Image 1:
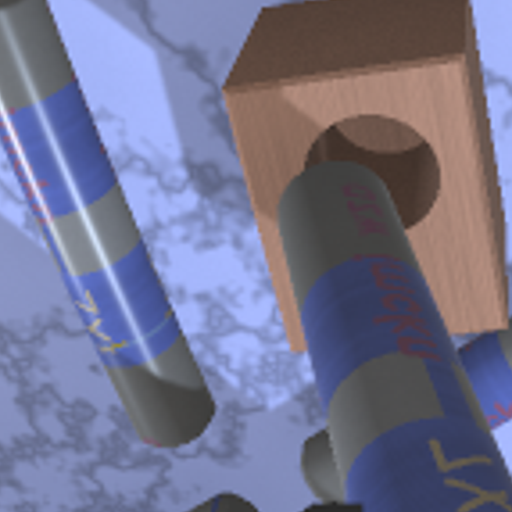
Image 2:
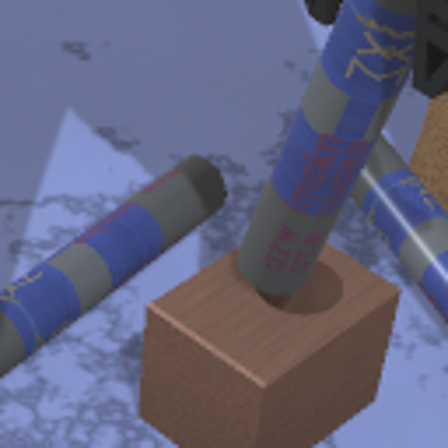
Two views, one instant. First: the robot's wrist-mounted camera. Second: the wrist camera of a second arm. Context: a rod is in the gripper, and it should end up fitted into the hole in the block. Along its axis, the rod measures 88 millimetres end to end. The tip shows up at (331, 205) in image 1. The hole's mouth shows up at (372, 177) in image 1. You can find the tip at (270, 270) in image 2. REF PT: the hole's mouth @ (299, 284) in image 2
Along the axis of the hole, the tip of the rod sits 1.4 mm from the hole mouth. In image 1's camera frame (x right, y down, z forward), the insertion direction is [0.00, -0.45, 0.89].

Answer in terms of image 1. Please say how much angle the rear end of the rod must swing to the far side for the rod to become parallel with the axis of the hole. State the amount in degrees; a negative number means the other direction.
4

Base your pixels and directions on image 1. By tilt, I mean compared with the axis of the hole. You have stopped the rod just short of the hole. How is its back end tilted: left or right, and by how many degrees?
Right, 15°

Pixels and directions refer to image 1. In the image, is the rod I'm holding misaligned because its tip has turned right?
No

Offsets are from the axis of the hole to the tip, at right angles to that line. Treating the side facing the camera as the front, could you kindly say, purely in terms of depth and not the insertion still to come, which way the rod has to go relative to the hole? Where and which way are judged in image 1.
Toward the front

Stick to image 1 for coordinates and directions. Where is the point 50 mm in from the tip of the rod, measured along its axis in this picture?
(419, 466)

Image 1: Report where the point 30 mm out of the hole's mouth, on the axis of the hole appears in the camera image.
(348, 314)

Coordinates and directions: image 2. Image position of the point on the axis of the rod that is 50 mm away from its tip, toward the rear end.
(359, 77)

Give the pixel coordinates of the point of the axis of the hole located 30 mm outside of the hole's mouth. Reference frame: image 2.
(322, 150)

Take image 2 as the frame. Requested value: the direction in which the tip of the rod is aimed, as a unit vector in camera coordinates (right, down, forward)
[-0.16, 0.47, 0.87]

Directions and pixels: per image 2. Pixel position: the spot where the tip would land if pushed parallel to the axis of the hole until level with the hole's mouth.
(269, 276)

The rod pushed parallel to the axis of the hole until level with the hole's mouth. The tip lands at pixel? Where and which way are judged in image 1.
(333, 199)
